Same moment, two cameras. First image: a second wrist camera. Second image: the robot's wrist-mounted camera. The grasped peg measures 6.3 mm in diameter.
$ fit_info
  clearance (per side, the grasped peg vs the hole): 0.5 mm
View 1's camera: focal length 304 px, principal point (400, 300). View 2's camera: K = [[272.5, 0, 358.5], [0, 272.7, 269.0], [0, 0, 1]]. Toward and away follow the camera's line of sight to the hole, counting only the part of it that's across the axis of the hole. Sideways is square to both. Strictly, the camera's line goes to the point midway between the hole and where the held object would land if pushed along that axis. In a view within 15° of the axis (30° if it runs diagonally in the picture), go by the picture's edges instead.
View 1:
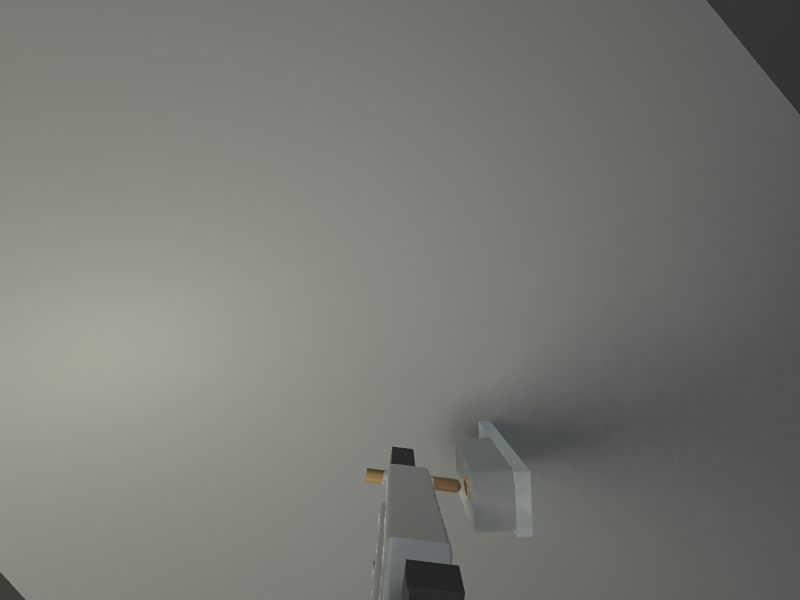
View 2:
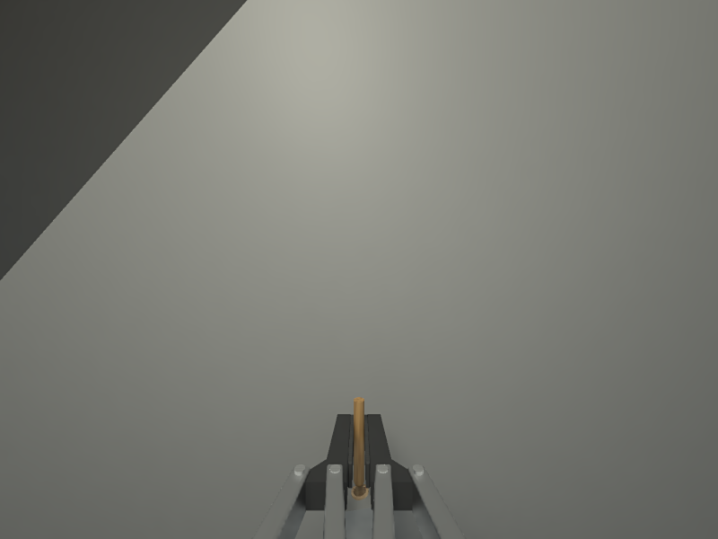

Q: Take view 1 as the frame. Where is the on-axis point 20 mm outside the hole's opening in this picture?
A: (427, 489)
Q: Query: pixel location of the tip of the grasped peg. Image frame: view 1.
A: (460, 486)
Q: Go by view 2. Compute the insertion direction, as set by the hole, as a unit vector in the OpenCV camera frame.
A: [0.16, 0.99, 0.03]
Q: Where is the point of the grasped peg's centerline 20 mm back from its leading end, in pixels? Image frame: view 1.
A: (422, 481)
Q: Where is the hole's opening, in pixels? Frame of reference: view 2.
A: (359, 490)
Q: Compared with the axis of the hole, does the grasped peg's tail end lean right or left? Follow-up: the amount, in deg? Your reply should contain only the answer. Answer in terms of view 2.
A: 9° right
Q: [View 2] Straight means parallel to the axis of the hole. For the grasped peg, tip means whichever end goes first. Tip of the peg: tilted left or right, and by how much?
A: Left by 9°
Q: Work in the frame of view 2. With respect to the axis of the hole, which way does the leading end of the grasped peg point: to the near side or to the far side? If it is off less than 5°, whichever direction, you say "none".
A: none
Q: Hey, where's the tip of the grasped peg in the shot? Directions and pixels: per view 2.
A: (358, 485)
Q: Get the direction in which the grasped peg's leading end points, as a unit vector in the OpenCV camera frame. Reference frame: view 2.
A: [0.00, 1.00, 0.00]
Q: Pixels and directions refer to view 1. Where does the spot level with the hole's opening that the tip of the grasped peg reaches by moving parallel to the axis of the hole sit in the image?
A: (465, 486)
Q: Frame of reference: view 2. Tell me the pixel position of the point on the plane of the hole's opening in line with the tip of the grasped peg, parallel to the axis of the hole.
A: (359, 489)
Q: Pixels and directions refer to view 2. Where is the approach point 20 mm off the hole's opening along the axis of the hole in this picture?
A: (354, 457)
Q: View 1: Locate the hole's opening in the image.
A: (465, 487)
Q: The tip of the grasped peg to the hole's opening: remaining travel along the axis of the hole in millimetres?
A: 2 mm
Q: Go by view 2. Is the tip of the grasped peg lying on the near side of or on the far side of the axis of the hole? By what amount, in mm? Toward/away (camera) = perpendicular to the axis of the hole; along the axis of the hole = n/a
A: 1 mm to the far side
